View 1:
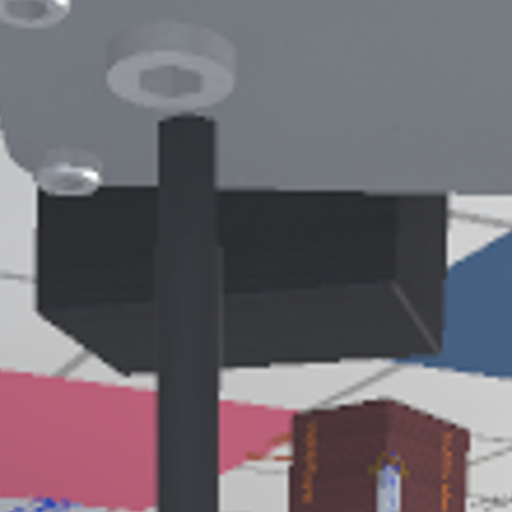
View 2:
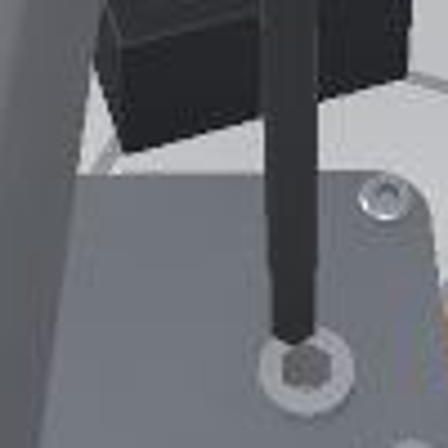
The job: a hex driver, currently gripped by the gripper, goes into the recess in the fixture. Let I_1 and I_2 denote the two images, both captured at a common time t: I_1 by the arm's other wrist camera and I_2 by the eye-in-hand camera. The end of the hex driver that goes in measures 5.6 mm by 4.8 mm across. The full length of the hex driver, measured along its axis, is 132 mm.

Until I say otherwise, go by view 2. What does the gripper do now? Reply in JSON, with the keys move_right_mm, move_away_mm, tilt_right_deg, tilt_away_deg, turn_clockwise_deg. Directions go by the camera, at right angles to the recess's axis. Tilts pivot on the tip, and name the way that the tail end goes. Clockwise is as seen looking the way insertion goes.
{"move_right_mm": 1.6, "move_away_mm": -3.5, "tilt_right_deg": 2, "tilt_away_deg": 0, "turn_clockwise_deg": -1}
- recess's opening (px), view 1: x=170, y=81
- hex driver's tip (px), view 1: x=187, y=125
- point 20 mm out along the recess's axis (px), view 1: x=163, y=333
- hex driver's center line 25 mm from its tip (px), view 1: x=187, y=430
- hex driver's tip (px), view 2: x=293, y=326
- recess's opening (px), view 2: x=306, y=367
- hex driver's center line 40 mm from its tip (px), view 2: x=289, y=51
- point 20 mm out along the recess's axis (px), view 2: x=311, y=237
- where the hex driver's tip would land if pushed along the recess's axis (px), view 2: x=292, y=338
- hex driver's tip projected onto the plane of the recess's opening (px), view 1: x=188, y=101
